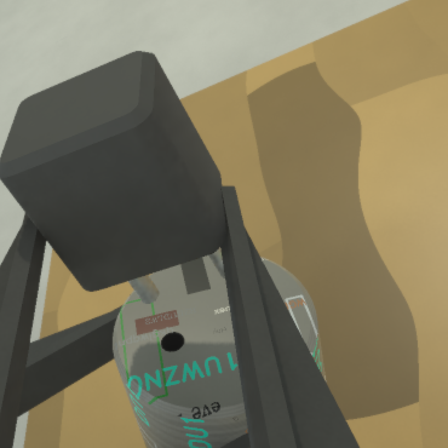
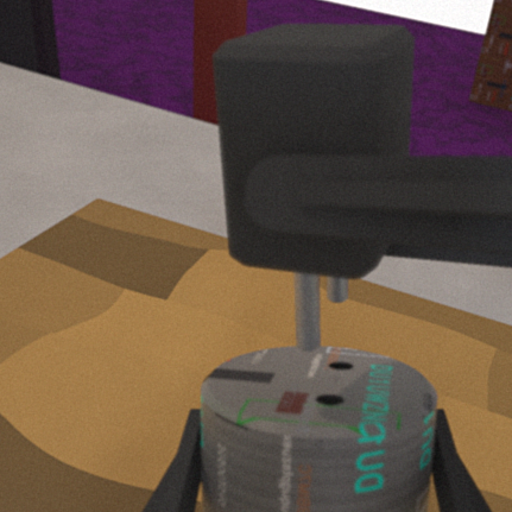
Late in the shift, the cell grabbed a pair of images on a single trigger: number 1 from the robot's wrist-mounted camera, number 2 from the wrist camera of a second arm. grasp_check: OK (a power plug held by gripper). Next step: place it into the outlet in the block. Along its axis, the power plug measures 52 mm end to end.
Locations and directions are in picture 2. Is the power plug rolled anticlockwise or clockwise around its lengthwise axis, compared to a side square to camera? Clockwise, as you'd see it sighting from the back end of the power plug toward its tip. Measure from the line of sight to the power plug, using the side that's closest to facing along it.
clockwise
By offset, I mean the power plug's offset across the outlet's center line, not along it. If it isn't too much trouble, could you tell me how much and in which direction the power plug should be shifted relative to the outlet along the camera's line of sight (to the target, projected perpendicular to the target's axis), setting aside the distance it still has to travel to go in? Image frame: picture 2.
2.2 mm away from the camera
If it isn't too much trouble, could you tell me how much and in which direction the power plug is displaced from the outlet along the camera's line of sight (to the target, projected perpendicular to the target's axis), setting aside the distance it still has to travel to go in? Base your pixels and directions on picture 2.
2.2 mm toward the camera
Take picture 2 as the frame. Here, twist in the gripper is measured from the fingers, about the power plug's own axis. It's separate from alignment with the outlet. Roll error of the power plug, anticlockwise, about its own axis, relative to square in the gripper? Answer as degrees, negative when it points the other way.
-3.0
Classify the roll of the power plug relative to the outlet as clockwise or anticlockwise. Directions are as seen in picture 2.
clockwise
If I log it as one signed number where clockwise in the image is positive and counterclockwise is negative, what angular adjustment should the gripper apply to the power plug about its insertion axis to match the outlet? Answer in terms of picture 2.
-9.2°
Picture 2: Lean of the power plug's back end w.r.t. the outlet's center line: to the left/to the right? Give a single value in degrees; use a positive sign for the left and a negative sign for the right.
2.4
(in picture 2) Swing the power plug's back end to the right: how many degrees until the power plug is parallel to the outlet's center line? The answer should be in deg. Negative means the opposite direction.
2.4
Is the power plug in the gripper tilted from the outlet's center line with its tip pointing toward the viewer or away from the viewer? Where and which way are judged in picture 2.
away
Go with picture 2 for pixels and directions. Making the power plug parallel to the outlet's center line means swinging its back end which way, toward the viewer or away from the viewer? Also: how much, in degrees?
13.8 deg away
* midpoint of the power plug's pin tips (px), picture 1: (190, 284)
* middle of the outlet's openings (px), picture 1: (213, 331)
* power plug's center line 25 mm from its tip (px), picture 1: (138, 205)
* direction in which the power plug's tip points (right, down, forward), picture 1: [0.45, 0.77, 0.44]
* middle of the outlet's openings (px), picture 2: (335, 381)
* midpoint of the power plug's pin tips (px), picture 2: (323, 321)
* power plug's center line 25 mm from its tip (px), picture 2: (322, 197)
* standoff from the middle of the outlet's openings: 13.0 mm
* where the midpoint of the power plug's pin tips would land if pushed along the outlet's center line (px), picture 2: (321, 385)
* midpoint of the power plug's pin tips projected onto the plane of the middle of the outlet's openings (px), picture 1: (200, 325)
